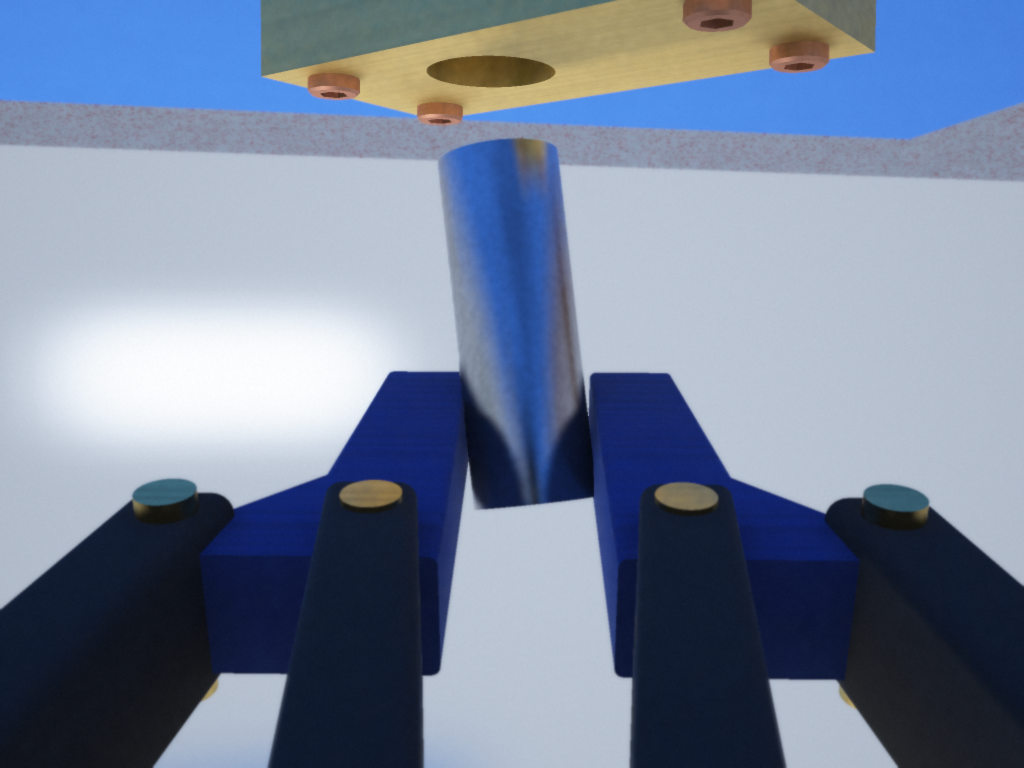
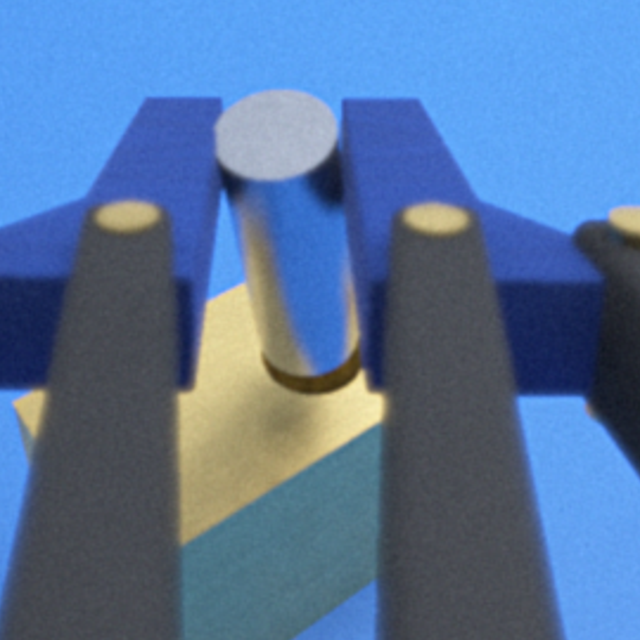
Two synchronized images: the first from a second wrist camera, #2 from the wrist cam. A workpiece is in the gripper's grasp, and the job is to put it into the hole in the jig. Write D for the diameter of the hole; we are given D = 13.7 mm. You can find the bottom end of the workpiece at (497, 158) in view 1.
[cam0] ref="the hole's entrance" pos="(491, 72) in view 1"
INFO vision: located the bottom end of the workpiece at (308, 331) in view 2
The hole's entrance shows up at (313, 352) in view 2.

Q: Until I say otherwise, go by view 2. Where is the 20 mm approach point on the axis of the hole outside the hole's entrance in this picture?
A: (316, 243)
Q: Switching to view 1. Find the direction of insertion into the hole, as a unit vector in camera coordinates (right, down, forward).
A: [0.01, -1.00, -0.05]
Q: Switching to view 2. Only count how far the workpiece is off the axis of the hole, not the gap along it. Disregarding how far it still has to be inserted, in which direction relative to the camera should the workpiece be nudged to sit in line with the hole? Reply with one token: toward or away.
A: away
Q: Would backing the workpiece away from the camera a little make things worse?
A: No
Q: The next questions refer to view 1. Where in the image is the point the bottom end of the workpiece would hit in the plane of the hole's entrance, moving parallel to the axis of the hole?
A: (498, 61)
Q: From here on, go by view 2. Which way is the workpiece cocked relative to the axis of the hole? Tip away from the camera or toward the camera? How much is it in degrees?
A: 8° away
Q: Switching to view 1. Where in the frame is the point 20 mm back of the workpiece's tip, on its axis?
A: (519, 352)
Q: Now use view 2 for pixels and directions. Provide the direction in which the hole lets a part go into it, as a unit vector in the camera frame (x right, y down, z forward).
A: [0.00, 0.80, 0.61]
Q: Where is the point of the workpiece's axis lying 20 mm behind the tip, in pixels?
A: (290, 228)
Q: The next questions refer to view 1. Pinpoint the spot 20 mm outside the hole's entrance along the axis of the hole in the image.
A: (490, 261)
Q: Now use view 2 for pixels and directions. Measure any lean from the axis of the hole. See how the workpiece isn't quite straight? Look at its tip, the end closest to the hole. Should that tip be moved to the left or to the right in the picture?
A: Left
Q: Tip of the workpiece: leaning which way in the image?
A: Right
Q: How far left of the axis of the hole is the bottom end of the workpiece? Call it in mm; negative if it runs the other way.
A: 0.7
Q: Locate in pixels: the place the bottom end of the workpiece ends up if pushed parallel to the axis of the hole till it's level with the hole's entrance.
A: (306, 382)
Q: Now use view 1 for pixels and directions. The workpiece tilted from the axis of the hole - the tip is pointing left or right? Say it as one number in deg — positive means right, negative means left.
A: -6
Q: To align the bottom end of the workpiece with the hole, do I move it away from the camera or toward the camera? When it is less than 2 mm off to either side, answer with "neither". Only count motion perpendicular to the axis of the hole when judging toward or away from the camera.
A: away
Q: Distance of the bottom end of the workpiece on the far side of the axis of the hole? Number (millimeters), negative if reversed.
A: -4.8
